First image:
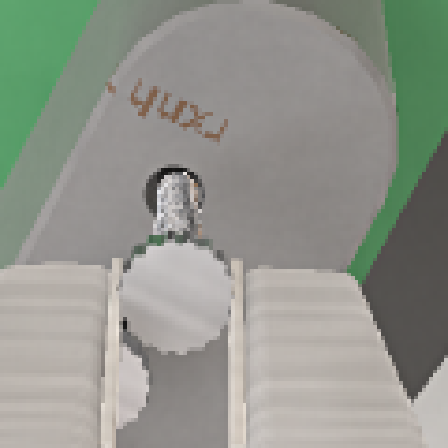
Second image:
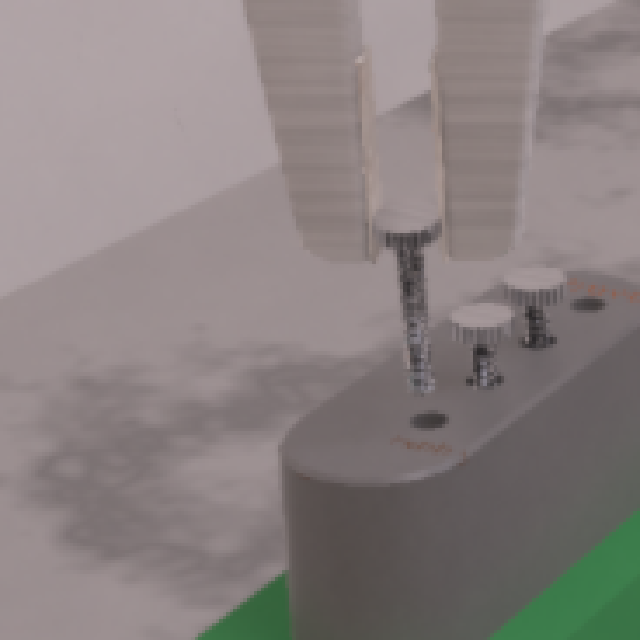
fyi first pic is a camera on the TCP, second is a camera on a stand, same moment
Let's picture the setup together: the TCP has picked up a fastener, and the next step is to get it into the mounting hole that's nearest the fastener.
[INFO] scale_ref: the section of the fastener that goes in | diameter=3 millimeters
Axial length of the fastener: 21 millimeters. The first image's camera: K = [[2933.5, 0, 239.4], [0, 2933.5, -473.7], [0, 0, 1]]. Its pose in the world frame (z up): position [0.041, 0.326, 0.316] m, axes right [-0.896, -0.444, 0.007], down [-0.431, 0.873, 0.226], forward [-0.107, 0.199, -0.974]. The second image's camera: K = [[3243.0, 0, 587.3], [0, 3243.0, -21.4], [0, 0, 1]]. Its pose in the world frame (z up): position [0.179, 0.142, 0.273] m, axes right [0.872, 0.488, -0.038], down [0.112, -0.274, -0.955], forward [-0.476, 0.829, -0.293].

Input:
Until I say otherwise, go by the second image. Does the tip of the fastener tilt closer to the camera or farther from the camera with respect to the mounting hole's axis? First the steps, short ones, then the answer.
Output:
Tip at (420, 387)
20 mm back along its center line: (406, 224)
If it were straight, that would be at (410, 212)
The difference has a component of 10.1 px closer to the camera
At about 3.46 px/mm, that's 10.1 / 3.46 = 2.9 mm
Its tail end leans asin(2.9 / 20) = 8° that way, so its tip points farther from the camera
=> farther

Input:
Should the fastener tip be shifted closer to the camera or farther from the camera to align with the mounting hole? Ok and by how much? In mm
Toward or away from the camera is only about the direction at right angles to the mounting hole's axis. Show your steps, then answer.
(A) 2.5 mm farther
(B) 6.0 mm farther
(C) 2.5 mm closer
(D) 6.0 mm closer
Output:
The second image: tip at (420, 387), mounting hole at (429, 420)
The first image: tip at (178, 192), mounting hole at (174, 194)
Let g be the gap along the axis, d the offset away from the second image's camera, and s the offset to the right in the second image
s ≈ -0.7 mm
In the second image it looks 3.6 mm out along the axis: 0.91 g + 0.42 d = 3.6
In the first image it looks -0.1 mm out along the axis: 0.44 g + 0.89 d + 0.14 s = -0.1
Solving: g = 5.1 mm, d = -2.5 mm
=> A

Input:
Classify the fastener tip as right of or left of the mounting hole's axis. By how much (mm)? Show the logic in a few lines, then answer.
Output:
Tip at (420, 387), mounting hole at (429, 420)
Gap along the axis ≈ 5.1 mm
Pushed straight in, it lands at (423, 431)
Its miss has a component of 6.6 px left
Scale that way ≈ 9.32 px/mm
Offset = 6.6 / 9.32 = 0.7 mm
=> left, 0.7 mm

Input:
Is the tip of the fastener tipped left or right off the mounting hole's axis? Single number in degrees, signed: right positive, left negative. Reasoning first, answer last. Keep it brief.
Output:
Tip at (420, 387)
20 mm back along its center line: (406, 224)
If it were straight, that would be at (410, 212)
The difference has a component of 4.7 px left
At about 9.6 px/mm, that's 4.7 / 9.6 = 0.5 mm
Its tail end leans asin(0.5 / 20) = 1° that way, so its tip points right
=> 1

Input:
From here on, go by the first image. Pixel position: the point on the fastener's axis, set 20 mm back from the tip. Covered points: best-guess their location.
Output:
(176, 292)

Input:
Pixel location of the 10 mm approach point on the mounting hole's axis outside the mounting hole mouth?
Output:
(172, 260)

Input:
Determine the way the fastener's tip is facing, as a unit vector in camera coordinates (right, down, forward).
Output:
[-0.01, -0.08, 1.00]

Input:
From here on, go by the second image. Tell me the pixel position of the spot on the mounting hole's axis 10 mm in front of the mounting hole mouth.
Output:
(424, 335)

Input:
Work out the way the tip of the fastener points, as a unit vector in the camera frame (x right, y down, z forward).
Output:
[0.05, 0.90, 0.43]

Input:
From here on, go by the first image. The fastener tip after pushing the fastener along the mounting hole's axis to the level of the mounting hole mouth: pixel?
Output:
(179, 160)
